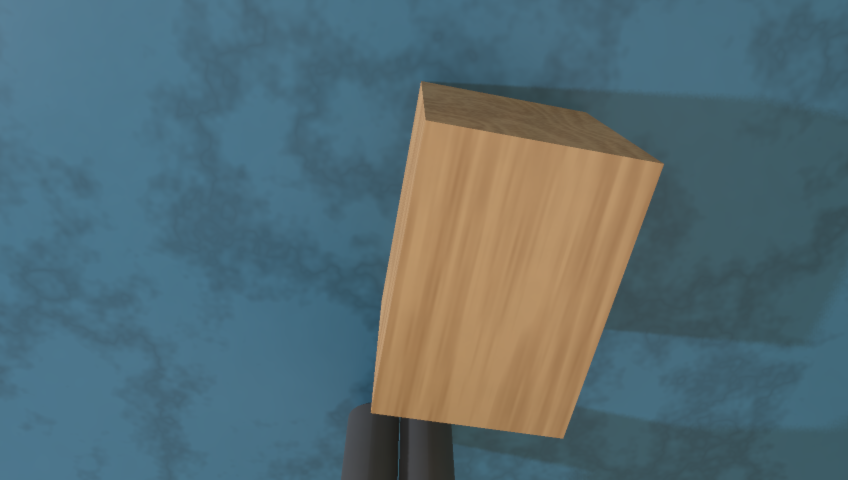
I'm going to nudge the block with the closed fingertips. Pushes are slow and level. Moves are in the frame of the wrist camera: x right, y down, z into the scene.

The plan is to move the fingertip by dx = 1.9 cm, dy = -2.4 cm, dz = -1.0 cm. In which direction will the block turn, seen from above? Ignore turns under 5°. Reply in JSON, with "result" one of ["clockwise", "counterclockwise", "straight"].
{"result": "counterclockwise"}
